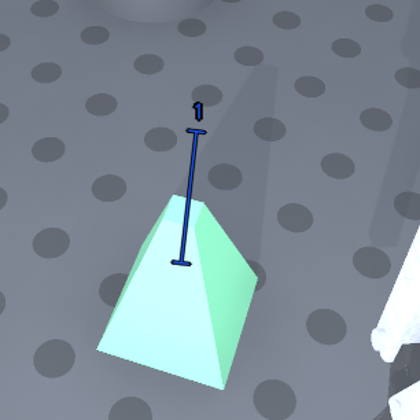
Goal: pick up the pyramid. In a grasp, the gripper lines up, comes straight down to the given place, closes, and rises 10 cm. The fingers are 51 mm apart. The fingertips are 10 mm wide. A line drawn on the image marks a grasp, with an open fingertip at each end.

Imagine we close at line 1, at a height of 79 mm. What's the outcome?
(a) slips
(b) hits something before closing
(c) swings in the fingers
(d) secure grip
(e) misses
e
